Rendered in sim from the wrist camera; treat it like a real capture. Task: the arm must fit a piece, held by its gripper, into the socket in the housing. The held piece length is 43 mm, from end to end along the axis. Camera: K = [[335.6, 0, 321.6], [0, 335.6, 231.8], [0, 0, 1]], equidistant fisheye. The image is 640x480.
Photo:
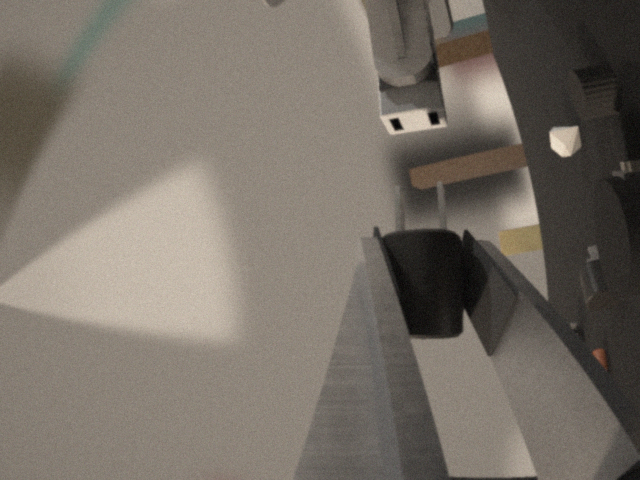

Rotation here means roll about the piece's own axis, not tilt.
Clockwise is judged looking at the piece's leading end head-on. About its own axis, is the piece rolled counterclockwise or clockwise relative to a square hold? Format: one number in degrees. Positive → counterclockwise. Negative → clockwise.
-27

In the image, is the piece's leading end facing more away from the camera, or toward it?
away

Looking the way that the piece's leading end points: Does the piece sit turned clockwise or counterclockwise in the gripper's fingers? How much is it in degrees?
counterclockwise, 27 deg
